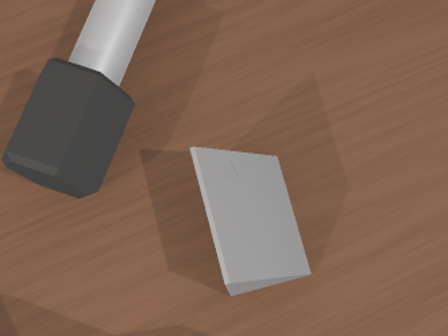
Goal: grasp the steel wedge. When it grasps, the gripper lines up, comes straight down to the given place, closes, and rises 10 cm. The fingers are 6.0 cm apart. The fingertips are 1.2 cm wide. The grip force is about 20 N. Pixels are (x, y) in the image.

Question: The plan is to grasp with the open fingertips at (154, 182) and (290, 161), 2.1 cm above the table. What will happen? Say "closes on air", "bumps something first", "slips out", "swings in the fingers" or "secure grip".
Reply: swings in the fingers
